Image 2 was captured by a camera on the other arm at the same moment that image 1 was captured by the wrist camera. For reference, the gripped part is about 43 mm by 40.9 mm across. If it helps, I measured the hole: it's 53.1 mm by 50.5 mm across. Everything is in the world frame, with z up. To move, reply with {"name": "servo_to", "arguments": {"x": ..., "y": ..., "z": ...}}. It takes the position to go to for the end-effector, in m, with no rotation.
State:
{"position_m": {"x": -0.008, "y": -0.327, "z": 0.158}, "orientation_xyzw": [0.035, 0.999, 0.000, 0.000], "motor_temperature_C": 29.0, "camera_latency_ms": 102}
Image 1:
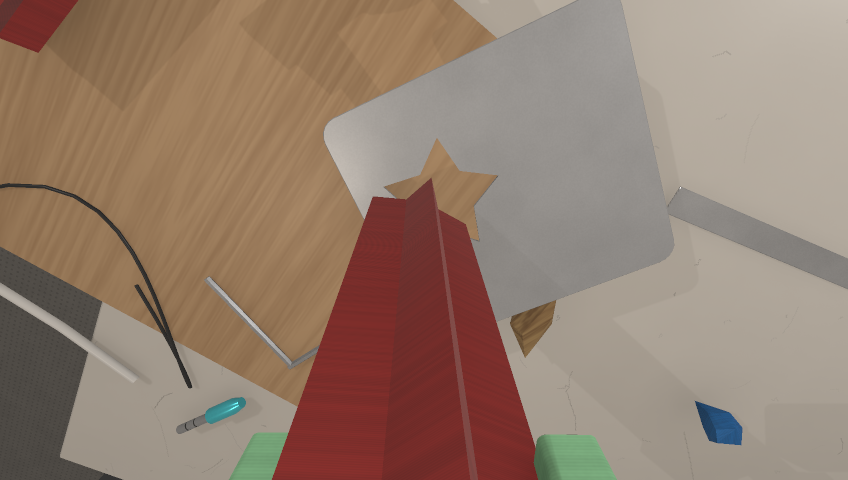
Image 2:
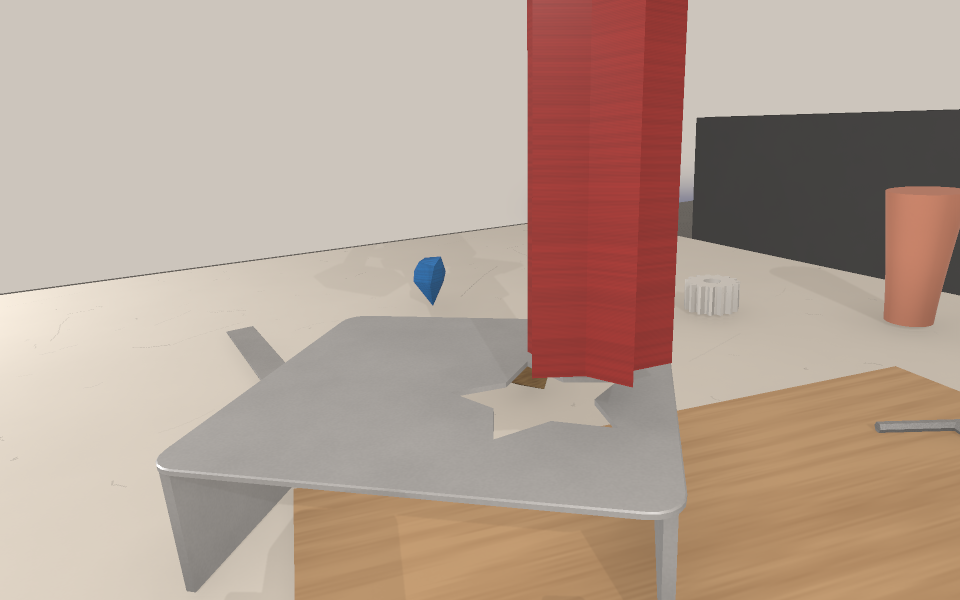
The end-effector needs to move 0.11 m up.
{"name": "servo_to", "arguments": {"x": -0.008, "y": -0.327, "z": 0.268}}
